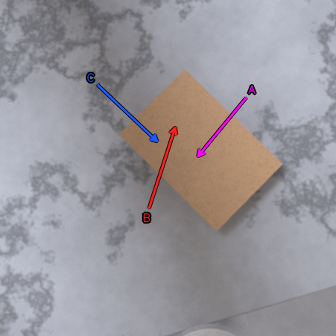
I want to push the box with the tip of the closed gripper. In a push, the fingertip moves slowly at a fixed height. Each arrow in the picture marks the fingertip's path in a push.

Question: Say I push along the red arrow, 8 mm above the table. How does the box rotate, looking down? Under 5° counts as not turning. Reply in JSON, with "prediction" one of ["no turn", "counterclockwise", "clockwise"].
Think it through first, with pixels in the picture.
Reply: The push goes from (149, 207) to (175, 127).
In the picture, it goes mostly up.
The center of mass is at (201, 151).
The push's line passes left of the center of mass.
Pushing up, left of the center of mass, turns it clockwise.
Answer: {"prediction": "clockwise"}
